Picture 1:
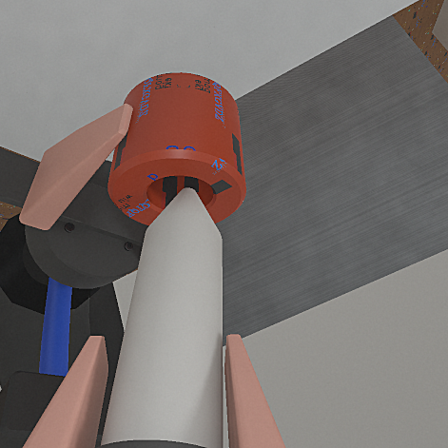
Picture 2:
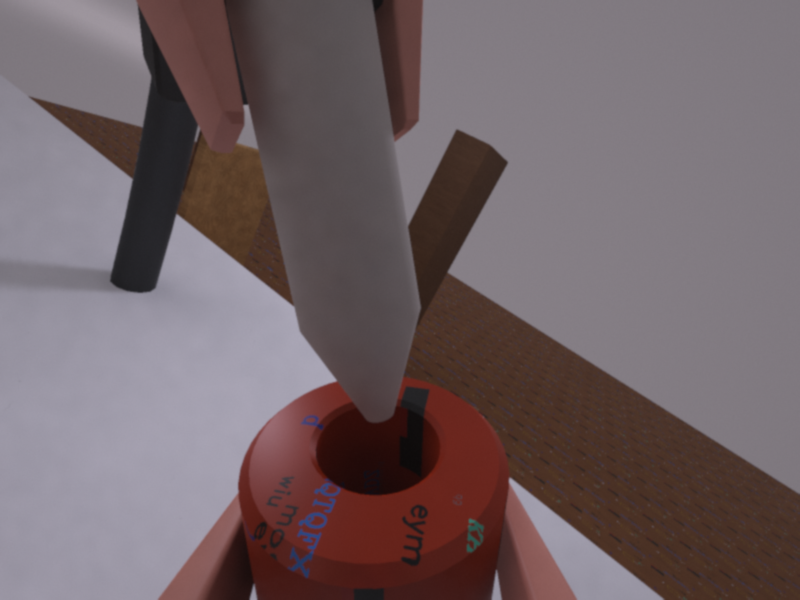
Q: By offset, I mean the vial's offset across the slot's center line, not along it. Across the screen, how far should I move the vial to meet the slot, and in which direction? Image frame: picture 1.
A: 3 mm to the left
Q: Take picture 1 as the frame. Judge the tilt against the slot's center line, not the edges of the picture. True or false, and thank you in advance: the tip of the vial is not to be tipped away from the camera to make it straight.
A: True
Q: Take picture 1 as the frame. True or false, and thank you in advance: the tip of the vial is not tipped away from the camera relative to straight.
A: False
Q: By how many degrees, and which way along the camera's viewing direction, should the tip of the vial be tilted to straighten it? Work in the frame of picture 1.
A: 13.5° toward the camera
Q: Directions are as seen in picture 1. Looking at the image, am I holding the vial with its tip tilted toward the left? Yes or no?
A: No
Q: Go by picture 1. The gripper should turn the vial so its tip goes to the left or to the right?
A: So the tip goes to the left.
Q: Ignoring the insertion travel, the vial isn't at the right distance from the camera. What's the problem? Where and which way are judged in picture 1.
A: It's too close to the camera.
